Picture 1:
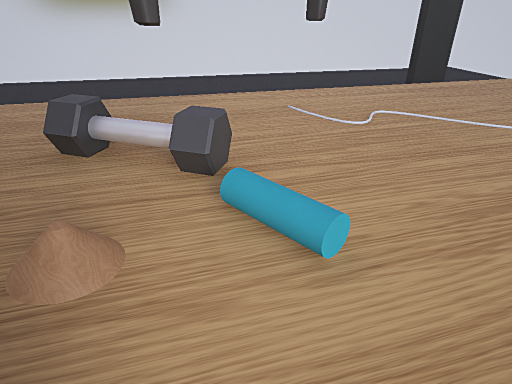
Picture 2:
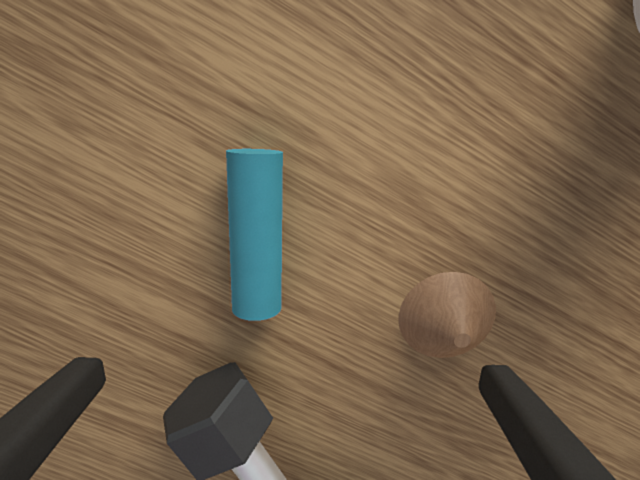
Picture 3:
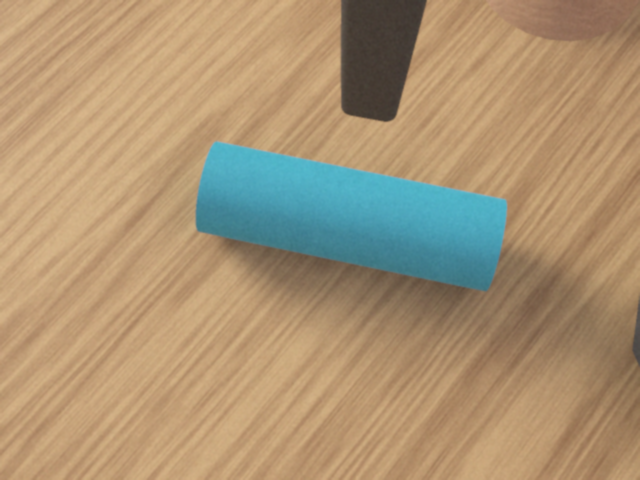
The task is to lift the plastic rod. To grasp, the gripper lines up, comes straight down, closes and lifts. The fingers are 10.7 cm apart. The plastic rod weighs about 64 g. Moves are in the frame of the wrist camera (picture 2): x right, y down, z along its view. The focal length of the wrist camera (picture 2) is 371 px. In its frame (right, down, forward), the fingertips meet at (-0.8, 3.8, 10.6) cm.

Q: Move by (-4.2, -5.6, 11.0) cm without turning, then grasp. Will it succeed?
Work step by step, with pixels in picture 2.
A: Open fingertips: (141, 207) and (325, 211)
Their height above the table: 1.4 cm
Way in: clear.
The fingers overlap it by 1.7 cm from their tips.
Width at the pads: 3.0 cm
Once gripped, the pads press on it about 5° from head-on.
Weight: about 64 g
Center of mass: (255, 235), 1.5 cm horizontally from the middle of where it's gripped
The pads can hold that.
Answer: Yes.

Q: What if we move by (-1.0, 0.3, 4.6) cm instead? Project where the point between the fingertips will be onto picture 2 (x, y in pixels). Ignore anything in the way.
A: (277, 340)

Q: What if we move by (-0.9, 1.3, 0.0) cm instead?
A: (260, 421)
